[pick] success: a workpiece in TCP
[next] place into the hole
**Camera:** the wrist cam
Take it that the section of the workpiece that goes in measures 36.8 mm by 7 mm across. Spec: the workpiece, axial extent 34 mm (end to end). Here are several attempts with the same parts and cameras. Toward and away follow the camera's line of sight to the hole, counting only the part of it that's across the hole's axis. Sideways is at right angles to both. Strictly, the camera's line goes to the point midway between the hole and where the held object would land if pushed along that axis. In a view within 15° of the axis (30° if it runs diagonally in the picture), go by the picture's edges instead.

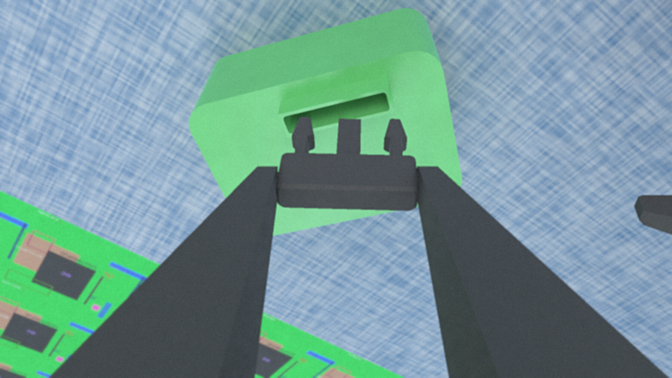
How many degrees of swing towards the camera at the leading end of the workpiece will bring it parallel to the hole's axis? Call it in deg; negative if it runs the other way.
-7

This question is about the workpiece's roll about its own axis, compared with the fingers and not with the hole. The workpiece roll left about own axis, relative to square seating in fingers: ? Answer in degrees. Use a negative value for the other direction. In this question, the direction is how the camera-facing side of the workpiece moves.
1

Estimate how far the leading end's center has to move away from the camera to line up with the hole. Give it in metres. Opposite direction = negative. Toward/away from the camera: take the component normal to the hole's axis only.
0.0017
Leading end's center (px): x=349, y=126
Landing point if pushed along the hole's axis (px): x=349, y=109
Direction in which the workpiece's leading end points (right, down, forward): [0.05, -0.71, 0.71]

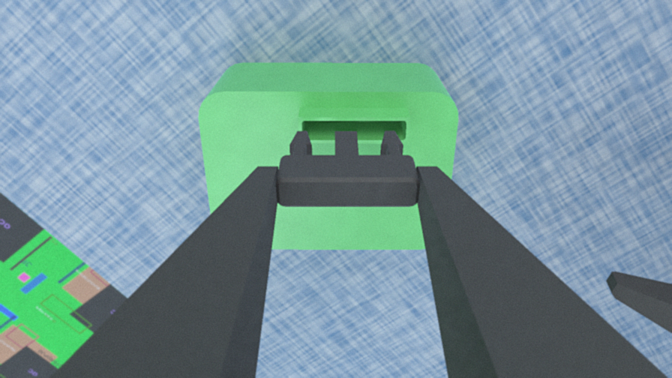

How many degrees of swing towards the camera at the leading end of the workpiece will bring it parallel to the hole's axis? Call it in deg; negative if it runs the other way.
-5

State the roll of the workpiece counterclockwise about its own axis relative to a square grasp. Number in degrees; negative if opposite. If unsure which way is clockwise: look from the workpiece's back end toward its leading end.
0

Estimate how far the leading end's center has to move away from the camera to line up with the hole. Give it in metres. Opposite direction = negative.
0.0010
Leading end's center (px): x=345, y=140
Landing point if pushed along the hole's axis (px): x=345, y=128
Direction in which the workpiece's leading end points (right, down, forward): [0.00, -0.53, 0.85]

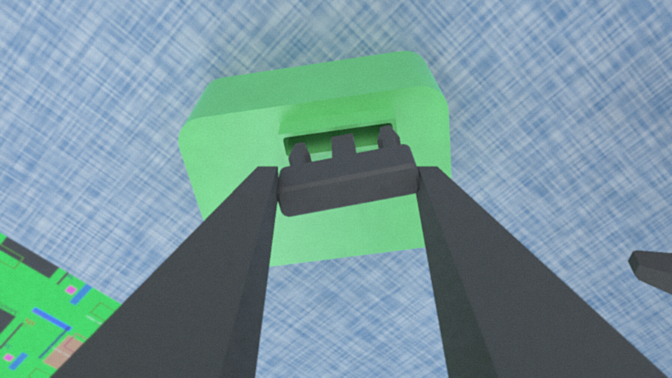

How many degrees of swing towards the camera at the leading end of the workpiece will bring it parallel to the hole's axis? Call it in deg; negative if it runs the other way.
2

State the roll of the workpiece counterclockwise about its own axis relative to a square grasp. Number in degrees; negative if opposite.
11

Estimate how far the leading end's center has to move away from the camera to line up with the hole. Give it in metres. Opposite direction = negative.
-0.0013
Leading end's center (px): x=343, y=143
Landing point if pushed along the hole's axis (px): x=343, y=143
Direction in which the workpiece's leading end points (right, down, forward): [-0.02, -0.48, 0.88]

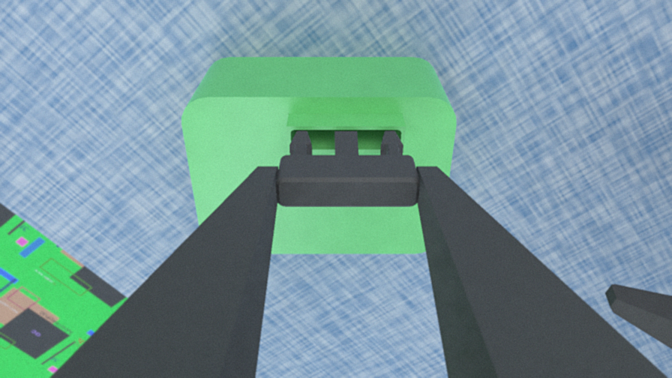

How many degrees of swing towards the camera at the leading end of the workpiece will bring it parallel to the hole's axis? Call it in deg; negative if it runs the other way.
0

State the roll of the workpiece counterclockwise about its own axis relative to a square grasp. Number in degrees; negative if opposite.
0

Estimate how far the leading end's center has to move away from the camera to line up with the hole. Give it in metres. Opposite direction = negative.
0.0000
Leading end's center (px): x=345, y=140
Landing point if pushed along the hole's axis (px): x=345, y=139
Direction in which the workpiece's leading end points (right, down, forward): [0.00, -0.53, 0.85]

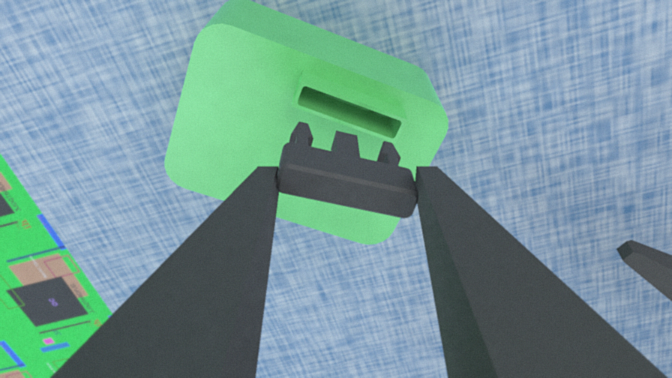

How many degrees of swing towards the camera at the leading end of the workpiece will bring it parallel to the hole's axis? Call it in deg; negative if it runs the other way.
0

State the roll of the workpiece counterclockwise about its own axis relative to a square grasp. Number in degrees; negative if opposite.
-15

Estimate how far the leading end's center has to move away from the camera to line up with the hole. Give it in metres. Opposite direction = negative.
-0.0056
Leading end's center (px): x=343, y=141
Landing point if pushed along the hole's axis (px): x=343, y=128
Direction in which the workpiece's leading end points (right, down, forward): [-0.02, -0.52, 0.86]

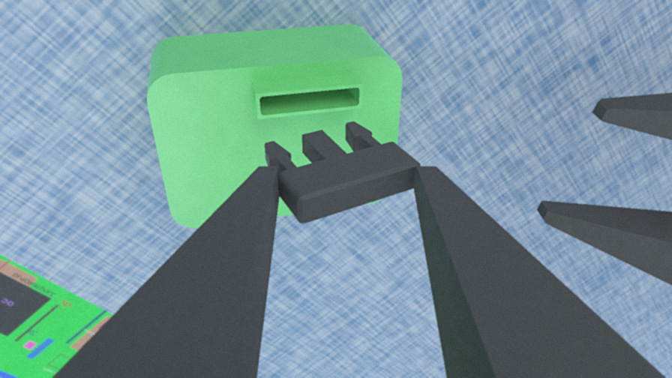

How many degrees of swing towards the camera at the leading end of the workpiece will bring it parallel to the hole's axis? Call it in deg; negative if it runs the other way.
-7

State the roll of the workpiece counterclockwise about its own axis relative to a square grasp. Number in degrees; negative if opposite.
-1

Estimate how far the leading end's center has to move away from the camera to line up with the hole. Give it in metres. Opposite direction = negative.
-0.0010
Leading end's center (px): x=311, y=140
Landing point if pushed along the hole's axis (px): x=298, y=110
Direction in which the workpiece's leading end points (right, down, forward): [-0.47, -0.51, 0.72]

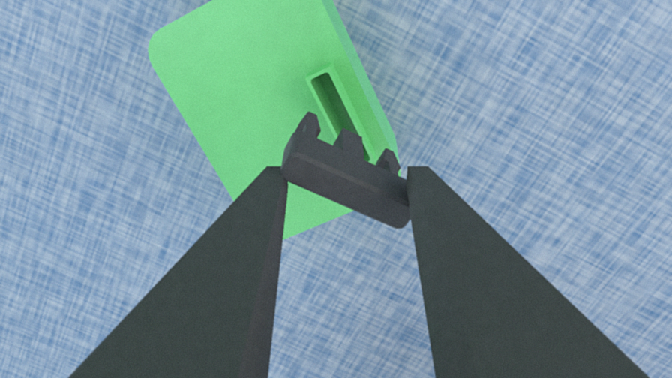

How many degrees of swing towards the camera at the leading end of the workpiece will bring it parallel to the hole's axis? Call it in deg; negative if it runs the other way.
-9

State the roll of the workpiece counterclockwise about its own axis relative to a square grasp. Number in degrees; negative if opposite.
-28

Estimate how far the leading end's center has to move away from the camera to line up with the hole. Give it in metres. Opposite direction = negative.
-0.0008
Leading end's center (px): x=347, y=140
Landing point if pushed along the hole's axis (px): x=349, y=124
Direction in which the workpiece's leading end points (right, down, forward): [0.00, -0.53, 0.85]

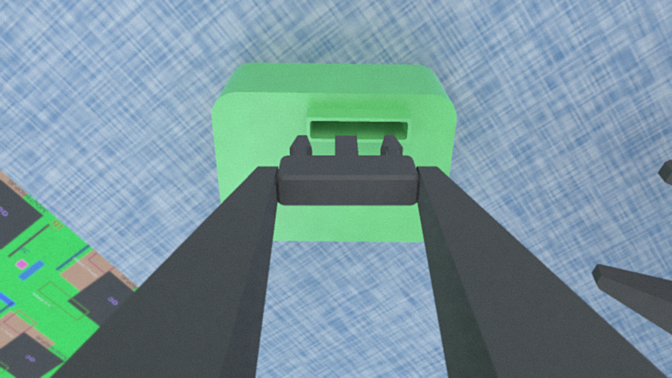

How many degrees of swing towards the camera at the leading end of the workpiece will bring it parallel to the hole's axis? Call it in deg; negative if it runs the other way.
0

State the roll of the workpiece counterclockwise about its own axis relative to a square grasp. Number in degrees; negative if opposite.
0

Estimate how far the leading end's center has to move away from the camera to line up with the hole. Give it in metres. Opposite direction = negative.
0.0045
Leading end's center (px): x=345, y=144
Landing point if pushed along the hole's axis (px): x=344, y=120
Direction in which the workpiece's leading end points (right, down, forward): [0.00, -0.48, 0.88]
